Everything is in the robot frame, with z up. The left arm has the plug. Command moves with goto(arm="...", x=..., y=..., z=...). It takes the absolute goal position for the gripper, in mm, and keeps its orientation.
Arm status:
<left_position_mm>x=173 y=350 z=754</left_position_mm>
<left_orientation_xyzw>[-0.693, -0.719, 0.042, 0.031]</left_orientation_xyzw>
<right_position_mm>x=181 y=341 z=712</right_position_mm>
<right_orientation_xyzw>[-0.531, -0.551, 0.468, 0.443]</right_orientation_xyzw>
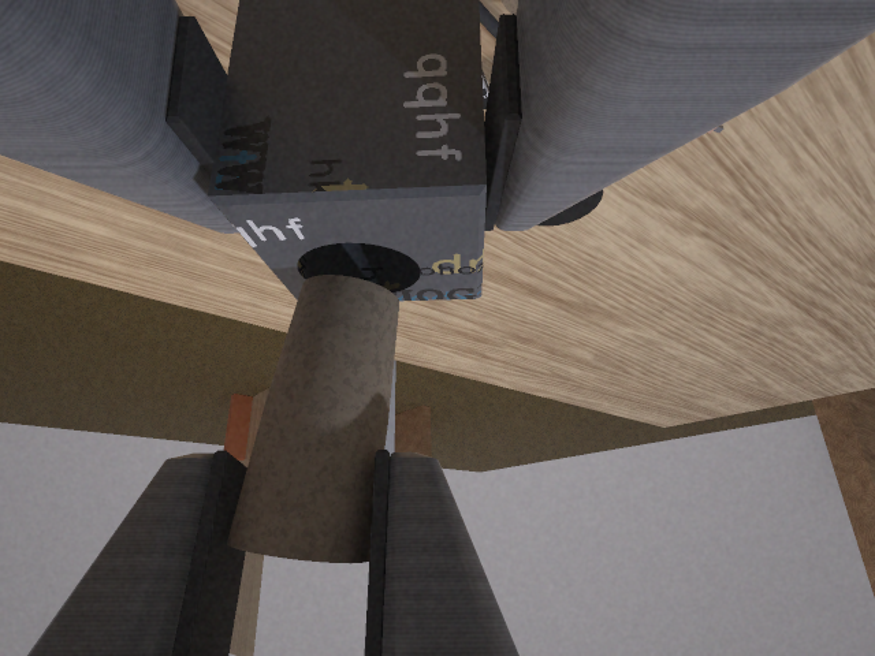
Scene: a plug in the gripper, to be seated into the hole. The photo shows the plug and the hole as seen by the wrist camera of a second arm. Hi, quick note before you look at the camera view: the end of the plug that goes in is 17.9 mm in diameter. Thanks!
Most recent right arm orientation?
[-0.531, -0.551, 0.468, 0.443]
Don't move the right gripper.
goto(arm="right", x=181, y=341, z=712)
